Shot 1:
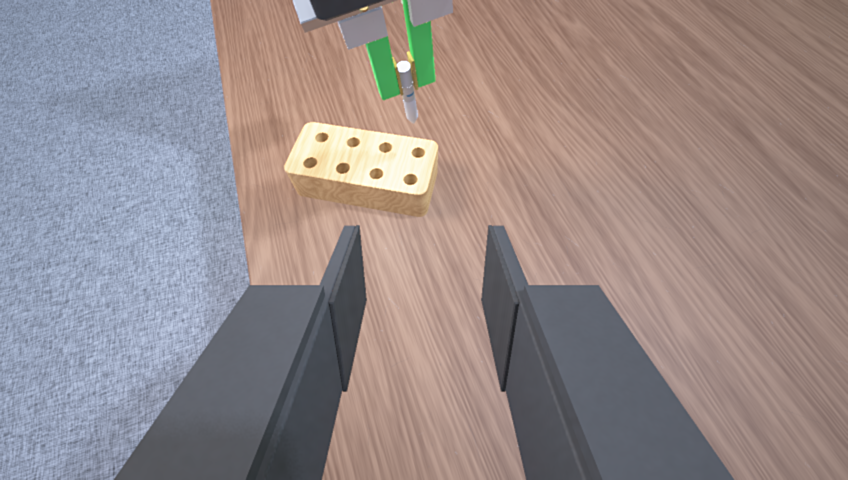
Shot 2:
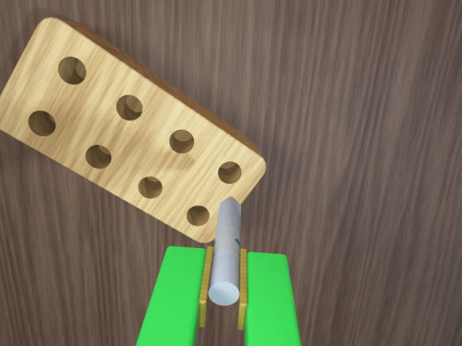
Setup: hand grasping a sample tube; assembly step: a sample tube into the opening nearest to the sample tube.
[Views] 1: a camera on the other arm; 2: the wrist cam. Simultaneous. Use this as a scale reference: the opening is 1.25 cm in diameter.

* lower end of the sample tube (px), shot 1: (413, 122)
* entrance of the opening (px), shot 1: (418, 152)
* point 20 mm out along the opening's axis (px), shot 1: (417, 136)
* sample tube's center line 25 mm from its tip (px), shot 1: (409, 100)
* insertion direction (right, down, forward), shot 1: [0.01, 0.47, 0.88]
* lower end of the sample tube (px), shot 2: (230, 198)
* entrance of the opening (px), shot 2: (229, 172)
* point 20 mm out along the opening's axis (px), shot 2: (233, 186)
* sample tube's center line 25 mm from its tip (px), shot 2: (228, 231)
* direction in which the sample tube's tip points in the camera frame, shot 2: [0.03, -0.42, 0.91]
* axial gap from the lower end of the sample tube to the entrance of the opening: 35.5 mm
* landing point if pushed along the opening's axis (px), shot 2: (224, 171)
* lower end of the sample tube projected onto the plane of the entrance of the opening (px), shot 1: (415, 153)
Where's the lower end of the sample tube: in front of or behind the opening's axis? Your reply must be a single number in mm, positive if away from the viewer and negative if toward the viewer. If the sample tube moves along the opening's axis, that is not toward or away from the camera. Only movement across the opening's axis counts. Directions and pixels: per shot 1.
-0.4
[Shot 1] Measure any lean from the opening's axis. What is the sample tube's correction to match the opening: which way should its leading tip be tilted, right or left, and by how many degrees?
Left, 5 degrees
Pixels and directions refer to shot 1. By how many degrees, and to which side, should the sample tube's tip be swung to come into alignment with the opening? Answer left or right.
5 degrees, left
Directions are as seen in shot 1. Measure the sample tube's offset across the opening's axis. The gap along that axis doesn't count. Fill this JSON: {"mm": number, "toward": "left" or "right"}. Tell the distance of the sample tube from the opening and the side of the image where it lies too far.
{"mm": 2.8, "toward": "left"}
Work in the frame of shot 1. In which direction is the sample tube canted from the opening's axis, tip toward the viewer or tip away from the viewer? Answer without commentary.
away
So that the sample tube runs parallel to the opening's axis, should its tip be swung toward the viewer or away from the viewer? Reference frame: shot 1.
toward
